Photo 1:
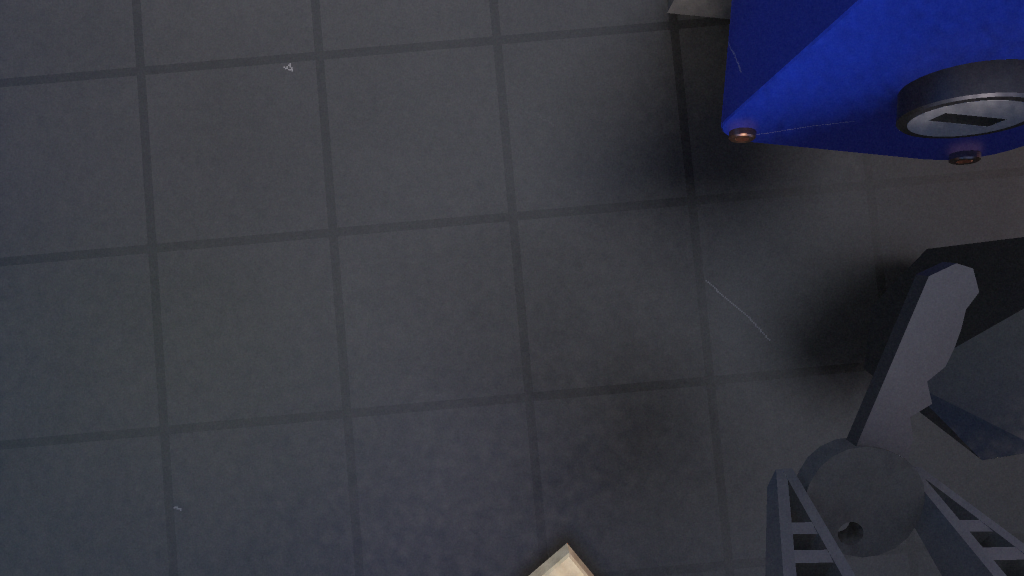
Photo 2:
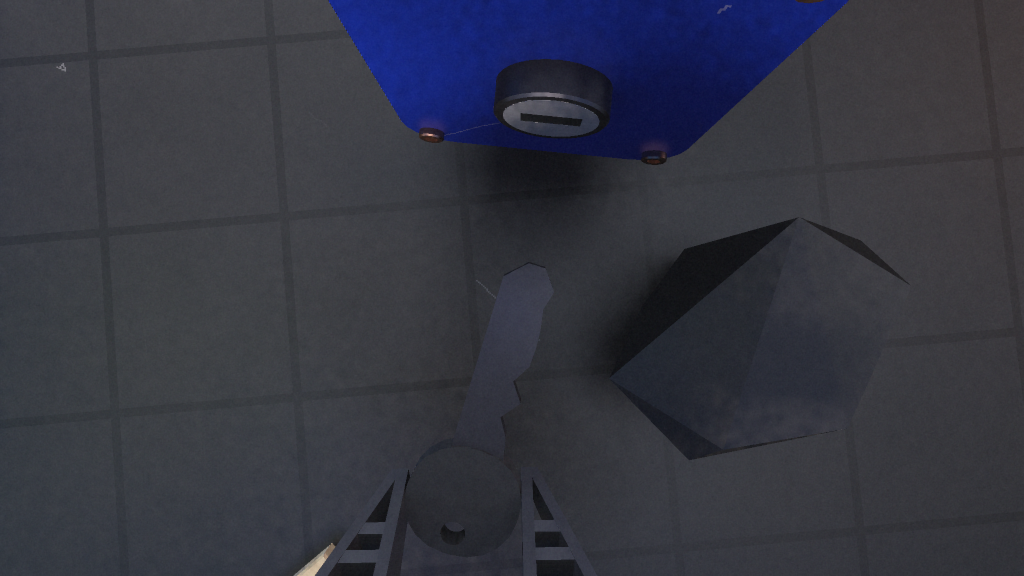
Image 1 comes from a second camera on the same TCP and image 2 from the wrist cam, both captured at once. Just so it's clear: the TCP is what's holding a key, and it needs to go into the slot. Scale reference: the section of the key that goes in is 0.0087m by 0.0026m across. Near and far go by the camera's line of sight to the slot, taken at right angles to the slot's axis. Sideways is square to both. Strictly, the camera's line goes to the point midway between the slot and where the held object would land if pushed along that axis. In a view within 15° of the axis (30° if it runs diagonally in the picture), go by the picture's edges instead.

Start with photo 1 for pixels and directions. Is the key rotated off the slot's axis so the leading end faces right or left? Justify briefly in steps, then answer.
Leading end at [957, 265]
30 mm back along its center line: [879, 444]
If it were straight, that would be at [943, 464]
The difference has a component of 65.8 px left
At about 8.27 px/mm, that's 65.8 / 8.27 = 8.0 mm
Its back end leans asin(8.0 / 30) = 15° that way, so its leading end points right
Answer: Right
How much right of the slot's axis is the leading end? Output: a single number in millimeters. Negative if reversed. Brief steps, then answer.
Leading end at [957, 265], slot at [967, 119]
Gap along the axis ≈ 22.4 mm
Pushed straight in, it lands at [967, 119]
Its miss has a component of 0.7 px right
Scale that way ≈ 8.7 px/mm
Offset = 0.7 / 8.7 = 0.1 mm
Answer: +0.1
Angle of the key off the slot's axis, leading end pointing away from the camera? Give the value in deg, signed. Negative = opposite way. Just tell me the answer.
0
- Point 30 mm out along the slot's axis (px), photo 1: [953, 315]
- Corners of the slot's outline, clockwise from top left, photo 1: [928, 120], [945, 112], [1007, 118], [987, 126]
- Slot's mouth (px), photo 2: [550, 119]
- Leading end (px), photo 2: [537, 265]
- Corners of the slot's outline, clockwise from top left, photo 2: [520, 112], [582, 118], [579, 126], [520, 120]
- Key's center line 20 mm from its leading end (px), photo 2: [498, 386]
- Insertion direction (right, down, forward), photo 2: [0.10, -0.99, 0.04]
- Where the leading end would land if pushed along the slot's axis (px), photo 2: [551, 119]
